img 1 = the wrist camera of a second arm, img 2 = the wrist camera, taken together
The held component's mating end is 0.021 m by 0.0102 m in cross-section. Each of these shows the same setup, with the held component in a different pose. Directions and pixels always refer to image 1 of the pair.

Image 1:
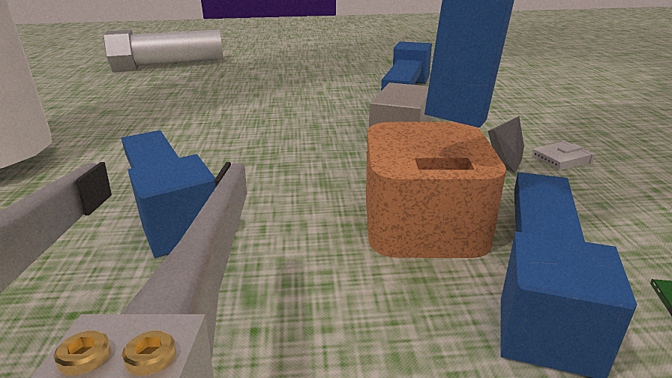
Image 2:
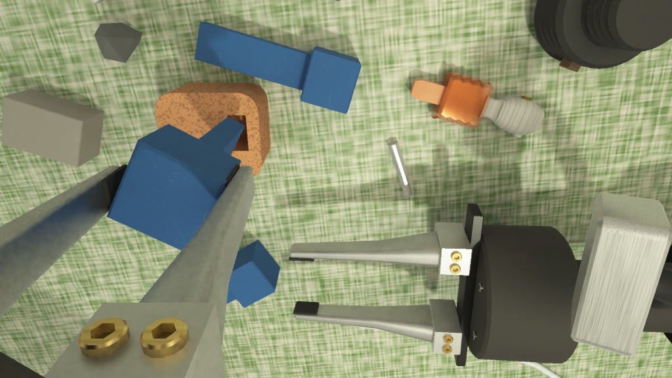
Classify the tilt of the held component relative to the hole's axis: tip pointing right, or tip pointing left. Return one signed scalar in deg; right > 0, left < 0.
-4
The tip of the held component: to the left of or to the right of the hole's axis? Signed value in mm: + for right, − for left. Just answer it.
2
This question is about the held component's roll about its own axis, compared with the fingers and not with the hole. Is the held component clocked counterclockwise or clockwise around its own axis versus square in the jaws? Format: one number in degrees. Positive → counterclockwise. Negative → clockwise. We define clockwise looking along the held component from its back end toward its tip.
-29
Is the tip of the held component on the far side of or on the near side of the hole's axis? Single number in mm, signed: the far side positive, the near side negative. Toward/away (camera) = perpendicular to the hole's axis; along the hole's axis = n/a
2
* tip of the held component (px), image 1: [455, 116]
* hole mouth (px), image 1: [444, 163]
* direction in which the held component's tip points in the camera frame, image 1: [-0.05, 0.86, 0.51]
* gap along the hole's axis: 19 mm

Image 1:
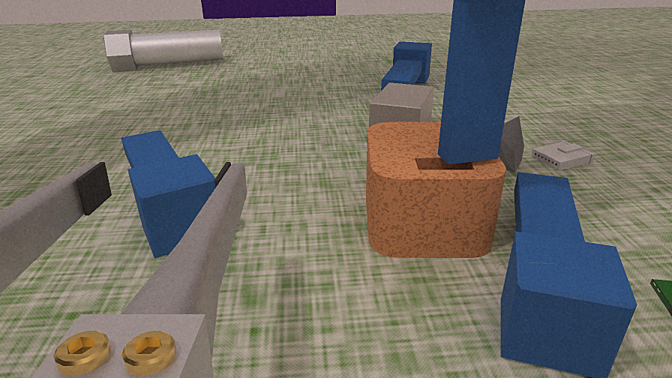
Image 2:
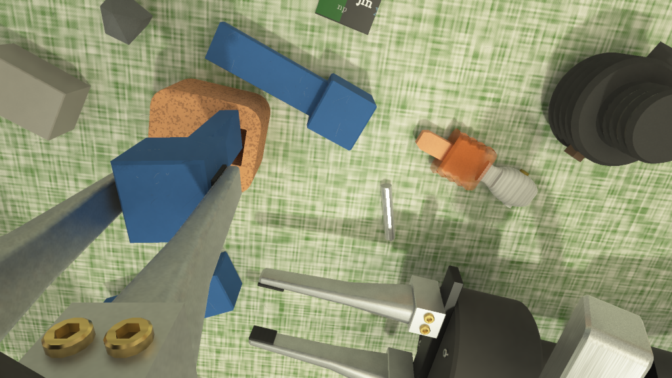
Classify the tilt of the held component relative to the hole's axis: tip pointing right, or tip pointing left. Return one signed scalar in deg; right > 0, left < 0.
0
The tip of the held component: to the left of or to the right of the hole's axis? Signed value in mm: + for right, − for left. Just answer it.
8
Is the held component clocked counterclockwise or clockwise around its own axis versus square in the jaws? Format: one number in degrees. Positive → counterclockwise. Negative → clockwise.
1
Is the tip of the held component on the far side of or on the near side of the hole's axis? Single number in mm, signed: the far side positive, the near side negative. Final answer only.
5
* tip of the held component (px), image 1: [467, 156]
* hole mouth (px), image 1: [444, 163]
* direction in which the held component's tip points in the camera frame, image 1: [0.01, 0.88, 0.48]
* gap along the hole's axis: 2 mm

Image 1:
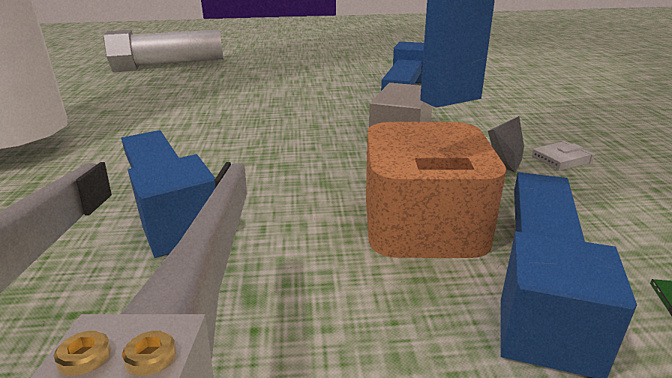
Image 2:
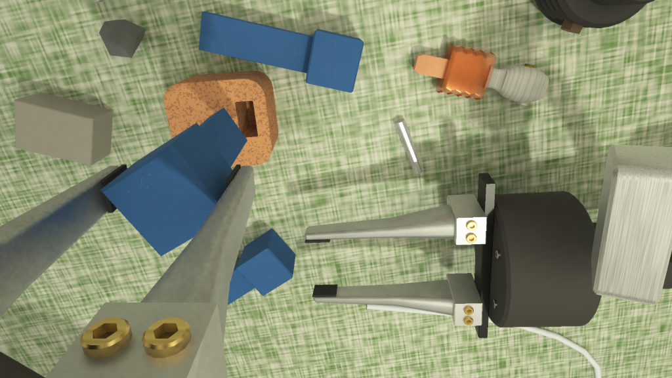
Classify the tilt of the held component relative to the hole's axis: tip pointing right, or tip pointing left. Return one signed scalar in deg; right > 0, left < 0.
0
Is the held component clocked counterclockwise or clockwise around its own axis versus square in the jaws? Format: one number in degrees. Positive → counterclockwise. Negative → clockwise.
31
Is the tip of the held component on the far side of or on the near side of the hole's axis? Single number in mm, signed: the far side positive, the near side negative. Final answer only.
5
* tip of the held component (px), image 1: [450, 99]
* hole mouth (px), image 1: [444, 163]
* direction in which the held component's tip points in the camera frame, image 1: [0.02, 0.87, 0.48]
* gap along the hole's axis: 24 mm

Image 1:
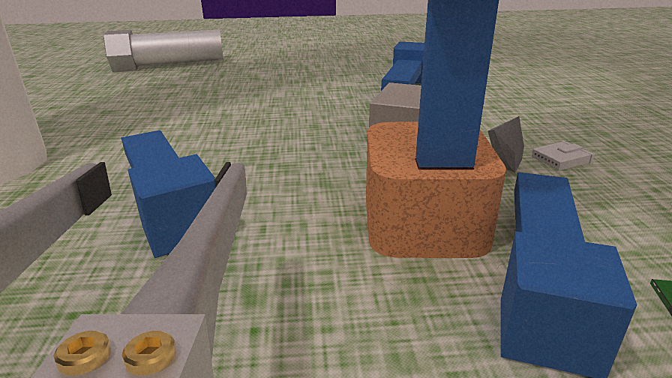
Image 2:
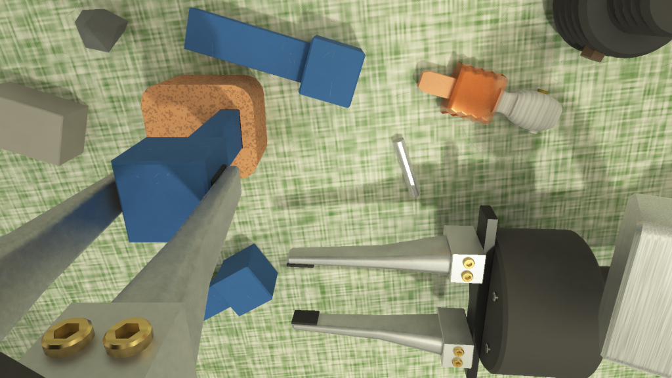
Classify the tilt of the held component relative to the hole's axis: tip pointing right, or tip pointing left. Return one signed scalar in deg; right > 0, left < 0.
0
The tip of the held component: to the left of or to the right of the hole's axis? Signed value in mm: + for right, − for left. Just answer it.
0
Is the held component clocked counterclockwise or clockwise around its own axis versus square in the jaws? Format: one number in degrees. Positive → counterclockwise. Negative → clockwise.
0
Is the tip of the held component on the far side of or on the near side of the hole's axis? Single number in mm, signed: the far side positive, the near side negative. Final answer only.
0
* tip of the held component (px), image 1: [444, 161]
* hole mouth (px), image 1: [444, 163]
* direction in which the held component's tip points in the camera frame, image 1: [0.01, 0.87, 0.48]
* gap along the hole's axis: 1 mm

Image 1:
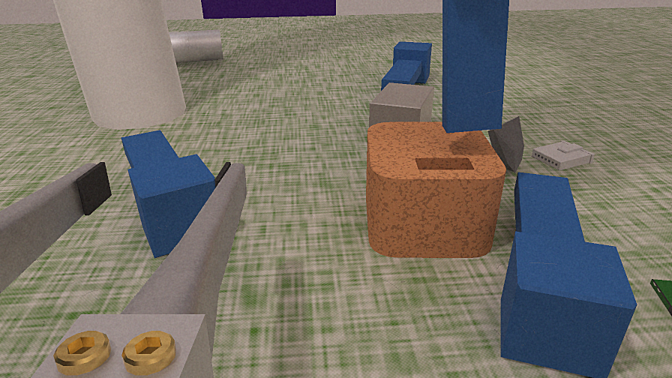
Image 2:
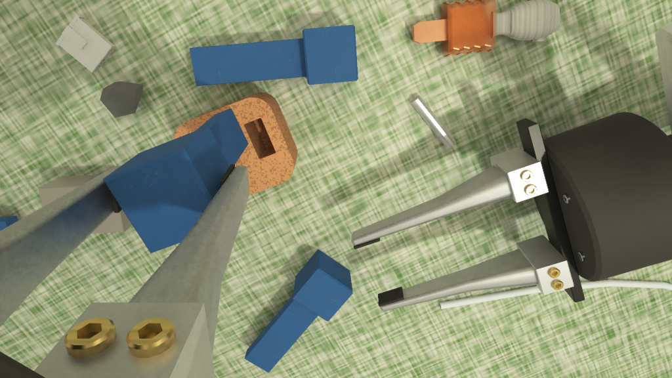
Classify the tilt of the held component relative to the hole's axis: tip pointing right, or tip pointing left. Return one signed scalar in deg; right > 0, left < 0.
6
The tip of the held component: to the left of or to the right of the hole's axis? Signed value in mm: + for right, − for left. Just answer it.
8
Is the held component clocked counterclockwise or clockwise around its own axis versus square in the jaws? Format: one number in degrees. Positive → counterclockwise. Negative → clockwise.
21
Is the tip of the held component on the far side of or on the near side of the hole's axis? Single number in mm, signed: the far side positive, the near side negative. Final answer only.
12
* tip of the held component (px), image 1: [471, 126]
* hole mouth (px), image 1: [444, 163]
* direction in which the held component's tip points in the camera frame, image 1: [0.09, 0.90, 0.42]
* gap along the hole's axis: 11 mm
